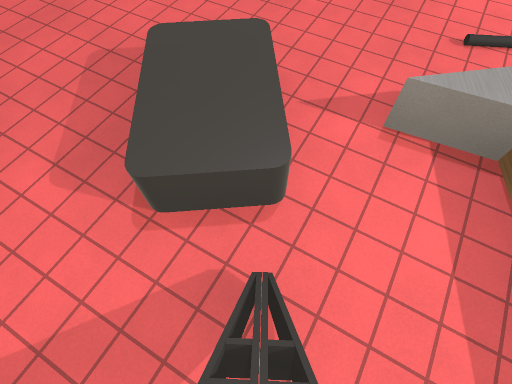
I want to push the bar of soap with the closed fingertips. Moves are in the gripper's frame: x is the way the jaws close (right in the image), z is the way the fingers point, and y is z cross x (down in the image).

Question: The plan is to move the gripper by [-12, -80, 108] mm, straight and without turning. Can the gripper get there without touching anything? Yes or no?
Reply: No

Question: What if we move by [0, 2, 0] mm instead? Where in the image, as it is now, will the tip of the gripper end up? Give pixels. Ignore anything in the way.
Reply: [261, 290]

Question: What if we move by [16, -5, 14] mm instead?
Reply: [308, 250]
